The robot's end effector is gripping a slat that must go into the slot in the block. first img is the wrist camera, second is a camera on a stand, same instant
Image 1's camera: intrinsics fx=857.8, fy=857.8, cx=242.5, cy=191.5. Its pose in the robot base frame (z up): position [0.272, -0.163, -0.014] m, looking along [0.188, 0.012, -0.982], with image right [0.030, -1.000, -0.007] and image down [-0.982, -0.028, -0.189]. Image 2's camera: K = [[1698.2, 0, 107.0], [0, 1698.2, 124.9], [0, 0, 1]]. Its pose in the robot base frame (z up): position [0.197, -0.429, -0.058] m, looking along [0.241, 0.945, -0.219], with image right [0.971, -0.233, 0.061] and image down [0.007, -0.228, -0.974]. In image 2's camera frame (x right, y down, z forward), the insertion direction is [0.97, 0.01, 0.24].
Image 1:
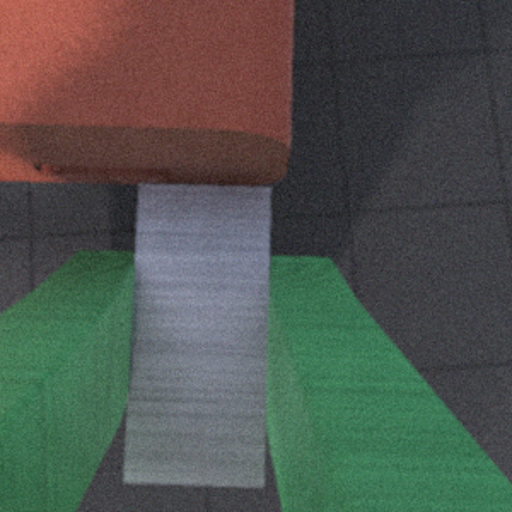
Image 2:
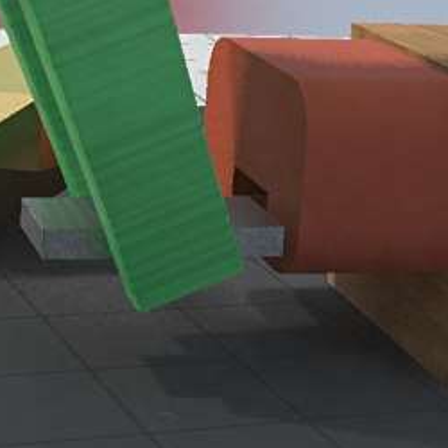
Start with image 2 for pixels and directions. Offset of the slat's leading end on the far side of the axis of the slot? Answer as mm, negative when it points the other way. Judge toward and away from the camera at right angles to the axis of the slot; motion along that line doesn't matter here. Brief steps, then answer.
Image 2: tip at (266, 225), slot at (249, 194)
Image 1: tip at (205, 187), slot at (103, 170)
Let g be the gap along the axis, d the offset away from image 2's camera, and s the offset downward in image 2
s ≈ 5.7 mm
In image 2 it looks -2.9 mm out along the axis: 0.95 g + 0.32 d = -2.9
In image 1 it looks 15.2 mm across the axis (right is positive): -0.9 d + 0.44 s = 15.2
Solving: g = 1.7 mm, d = -14.1 mm
Answer: -14.1
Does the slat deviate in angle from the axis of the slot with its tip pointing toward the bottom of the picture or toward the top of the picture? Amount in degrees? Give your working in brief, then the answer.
Tip at (266, 225)
30 mm back along its center line: (100, 227)
If it were straight, that would be at (100, 226)
The difference has a component of 0.3 px toward the bottom of the picture
At about 5.82 px/mm, that's 0.3 / 5.82 = 0.1 mm
Its rear end leans asin(0.1 / 30) = 0° that way
Answer: 0 degrees
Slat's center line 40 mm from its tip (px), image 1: (195, 466)
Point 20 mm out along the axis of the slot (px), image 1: (95, 306)
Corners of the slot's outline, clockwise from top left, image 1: (30, 164), (170, 168), (173, 177), (40, 173)
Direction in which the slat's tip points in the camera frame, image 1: [0.03, -0.98, 0.19]
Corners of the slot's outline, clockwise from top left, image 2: (234, 164), (268, 192), (265, 225), (231, 195)
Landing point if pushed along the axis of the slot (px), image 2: (275, 225)
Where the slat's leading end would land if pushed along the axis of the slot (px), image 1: (206, 176)
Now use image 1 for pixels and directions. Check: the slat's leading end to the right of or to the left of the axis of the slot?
Right
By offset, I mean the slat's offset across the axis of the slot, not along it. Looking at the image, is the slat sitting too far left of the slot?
No
